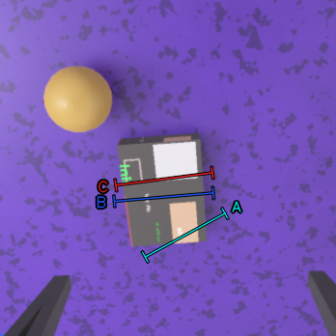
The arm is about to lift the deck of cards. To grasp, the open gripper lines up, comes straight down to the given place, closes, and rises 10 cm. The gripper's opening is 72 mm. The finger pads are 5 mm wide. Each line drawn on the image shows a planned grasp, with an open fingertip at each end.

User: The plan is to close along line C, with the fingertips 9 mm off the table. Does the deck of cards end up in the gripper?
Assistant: Yes.
